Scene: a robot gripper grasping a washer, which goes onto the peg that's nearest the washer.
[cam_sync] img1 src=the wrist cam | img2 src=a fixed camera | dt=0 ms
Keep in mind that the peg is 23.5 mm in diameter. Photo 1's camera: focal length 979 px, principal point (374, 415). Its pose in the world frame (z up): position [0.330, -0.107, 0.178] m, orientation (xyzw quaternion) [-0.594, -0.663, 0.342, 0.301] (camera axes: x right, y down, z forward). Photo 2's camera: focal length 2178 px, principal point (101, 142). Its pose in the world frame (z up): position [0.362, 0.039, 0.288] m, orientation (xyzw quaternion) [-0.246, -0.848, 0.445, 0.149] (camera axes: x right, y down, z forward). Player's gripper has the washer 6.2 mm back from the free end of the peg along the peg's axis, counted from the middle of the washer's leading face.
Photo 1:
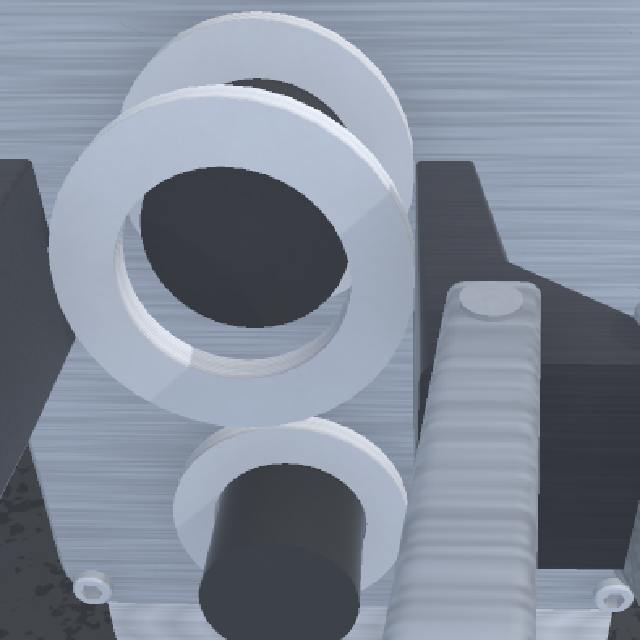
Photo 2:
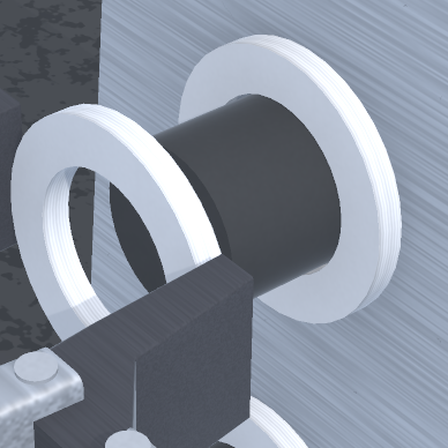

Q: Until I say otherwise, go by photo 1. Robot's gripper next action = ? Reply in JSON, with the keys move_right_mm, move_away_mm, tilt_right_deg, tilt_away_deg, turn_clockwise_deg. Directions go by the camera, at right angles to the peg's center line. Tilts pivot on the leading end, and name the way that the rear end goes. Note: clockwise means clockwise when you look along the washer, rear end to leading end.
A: {"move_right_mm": 0.0, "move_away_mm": 0.0, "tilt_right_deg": 0, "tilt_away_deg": 0, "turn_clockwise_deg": 0}
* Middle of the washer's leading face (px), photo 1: (238, 262)
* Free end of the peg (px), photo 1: (246, 236)
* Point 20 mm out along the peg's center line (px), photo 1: (217, 329)
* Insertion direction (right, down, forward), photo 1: [0.03, -0.59, 0.81]
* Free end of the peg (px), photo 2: (169, 232)
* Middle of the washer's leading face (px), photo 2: (129, 250)
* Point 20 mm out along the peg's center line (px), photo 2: (38, 291)
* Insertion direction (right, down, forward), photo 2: [0.78, -0.33, 0.53]
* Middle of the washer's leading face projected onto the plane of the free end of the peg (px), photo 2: (169, 232)
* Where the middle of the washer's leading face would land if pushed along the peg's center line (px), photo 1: (245, 237)
